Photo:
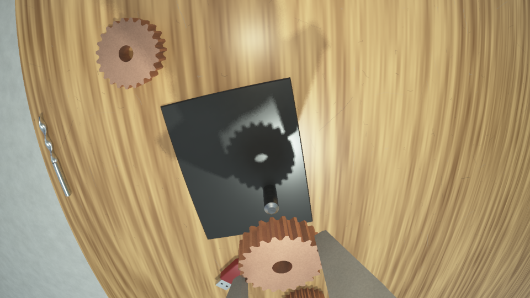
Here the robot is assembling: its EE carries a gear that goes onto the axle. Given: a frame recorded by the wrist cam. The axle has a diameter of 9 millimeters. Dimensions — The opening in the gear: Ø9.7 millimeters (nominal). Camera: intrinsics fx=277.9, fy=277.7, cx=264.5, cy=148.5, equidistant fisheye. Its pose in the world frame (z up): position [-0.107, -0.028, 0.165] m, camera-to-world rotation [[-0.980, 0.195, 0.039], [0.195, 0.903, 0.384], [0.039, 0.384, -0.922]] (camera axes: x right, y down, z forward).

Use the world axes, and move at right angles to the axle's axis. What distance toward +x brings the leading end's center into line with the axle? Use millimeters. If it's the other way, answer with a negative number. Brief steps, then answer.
Move to the right ≈ -2.0 mm, along [-1.00, 0.09, 0.00]
Move away from the viewer ≈ -1.9 mm, along [0.09, 1.00, 0.00]
x: -2.0 × -1.0 + -1.9 × 0.09 = 1.8 mm
=> +1.8
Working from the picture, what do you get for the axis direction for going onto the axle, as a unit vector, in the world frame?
[0.00, 0.00, -1.00]
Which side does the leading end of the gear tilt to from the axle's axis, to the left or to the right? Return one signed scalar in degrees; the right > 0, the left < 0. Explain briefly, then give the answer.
Leading end at [279, 247]
10 mm back along its center line: [281, 261]
If it were straight, that would be at [281, 260]
The difference has a component of 0.2 px to the right
At about 2.06 px/mm, that's 0.2 / 2.06 = 0.1 mm
Its tail end leans asin(0.1 / 10) = 1° that way, so its leading end points to the left
=> -1
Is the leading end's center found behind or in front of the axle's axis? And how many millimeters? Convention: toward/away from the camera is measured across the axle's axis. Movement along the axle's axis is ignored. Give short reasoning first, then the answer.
Leading end at [279, 247], axle at [271, 210]
Gap along the axis ≈ 30.9 mm
Pushed straight on, it lands at [275, 212]
Its miss has a component of 2.5 px away from the viewer
Scale that way ≈ 1.33 px/mm
Offset = 2.5 / 1.33 = 1.9 mm
=> Behind, 1.9 mm
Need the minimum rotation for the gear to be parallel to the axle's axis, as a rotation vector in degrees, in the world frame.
[3, 0, 0]
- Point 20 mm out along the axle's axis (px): [274, 231]
